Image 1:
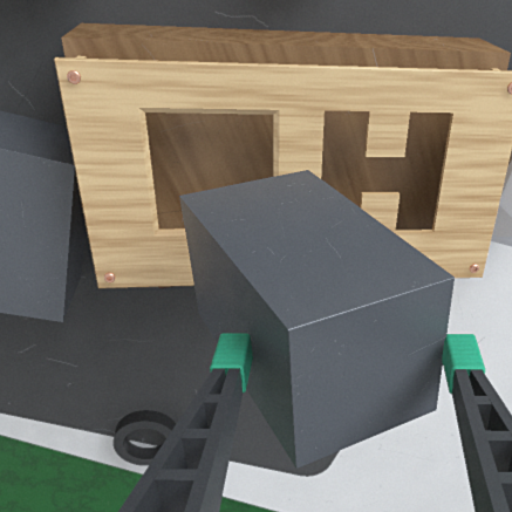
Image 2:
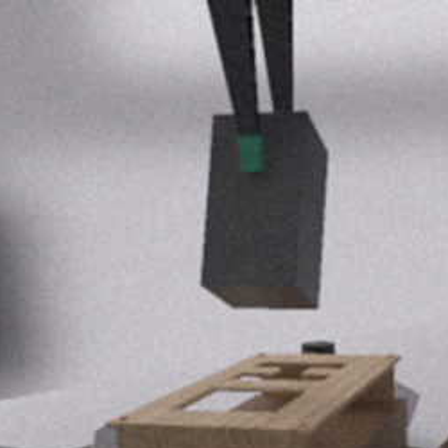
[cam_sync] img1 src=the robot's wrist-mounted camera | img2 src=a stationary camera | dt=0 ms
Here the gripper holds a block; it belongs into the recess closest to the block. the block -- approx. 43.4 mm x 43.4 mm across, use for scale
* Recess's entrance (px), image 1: (213, 175)
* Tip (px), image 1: (252, 243)
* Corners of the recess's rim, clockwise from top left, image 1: (144, 113), (273, 115), (273, 230), (158, 231)
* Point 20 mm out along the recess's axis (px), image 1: (212, 195)
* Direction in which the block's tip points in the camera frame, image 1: [-0.48, -0.51, 0.71]
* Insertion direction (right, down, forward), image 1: [-0.15, -0.56, 0.82]
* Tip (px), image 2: (262, 298)
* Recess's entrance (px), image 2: (242, 398)
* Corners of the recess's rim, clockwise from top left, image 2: (173, 408), (217, 386), (306, 388), (272, 411)
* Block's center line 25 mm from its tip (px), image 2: (265, 245)
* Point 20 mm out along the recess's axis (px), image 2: (239, 355)
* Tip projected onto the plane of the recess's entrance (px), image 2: (267, 392)
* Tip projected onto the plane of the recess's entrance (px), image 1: (248, 193)
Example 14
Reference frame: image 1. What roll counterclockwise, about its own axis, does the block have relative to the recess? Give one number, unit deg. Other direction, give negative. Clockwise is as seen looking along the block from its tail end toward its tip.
4
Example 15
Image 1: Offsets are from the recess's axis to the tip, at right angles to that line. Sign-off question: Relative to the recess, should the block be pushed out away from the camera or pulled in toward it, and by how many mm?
In toward the camera, 7.0 mm
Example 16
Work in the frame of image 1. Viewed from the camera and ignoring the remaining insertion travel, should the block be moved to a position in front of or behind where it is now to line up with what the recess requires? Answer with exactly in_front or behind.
in_front
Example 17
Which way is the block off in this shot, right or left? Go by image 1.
It's off to the right.
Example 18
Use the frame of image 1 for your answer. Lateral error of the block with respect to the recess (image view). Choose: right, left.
Right
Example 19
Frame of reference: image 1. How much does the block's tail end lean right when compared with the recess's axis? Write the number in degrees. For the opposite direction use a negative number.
20
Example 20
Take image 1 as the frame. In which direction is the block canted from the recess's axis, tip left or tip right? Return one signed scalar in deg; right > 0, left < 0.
-20
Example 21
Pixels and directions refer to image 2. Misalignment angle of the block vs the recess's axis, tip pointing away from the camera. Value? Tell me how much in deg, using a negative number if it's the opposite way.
-19
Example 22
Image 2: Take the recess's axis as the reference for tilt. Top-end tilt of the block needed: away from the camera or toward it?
The top end needs tilting 19° toward the camera.
